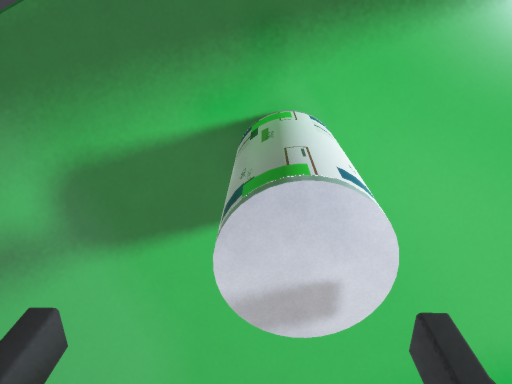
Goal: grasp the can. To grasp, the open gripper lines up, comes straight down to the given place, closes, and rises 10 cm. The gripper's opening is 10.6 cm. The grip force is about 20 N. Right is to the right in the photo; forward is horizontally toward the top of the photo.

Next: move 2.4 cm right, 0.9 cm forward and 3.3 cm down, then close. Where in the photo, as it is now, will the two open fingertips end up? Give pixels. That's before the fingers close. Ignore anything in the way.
(166, 246) and (448, 249)

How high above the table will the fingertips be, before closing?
11.3 cm

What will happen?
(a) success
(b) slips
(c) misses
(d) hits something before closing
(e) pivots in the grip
a

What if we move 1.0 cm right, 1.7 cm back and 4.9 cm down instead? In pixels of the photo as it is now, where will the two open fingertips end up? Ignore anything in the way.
(148, 277) and (387, 280)
